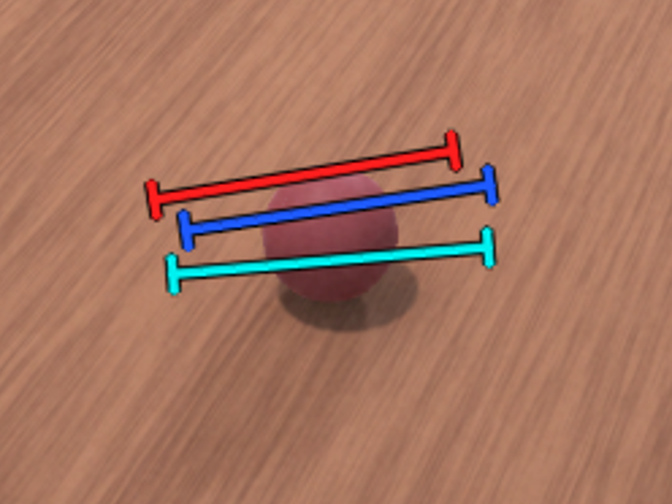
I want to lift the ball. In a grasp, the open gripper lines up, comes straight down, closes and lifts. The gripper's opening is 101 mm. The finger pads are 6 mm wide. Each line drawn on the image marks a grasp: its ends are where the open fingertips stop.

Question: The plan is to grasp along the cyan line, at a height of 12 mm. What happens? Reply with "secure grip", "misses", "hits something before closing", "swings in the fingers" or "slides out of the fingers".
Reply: secure grip
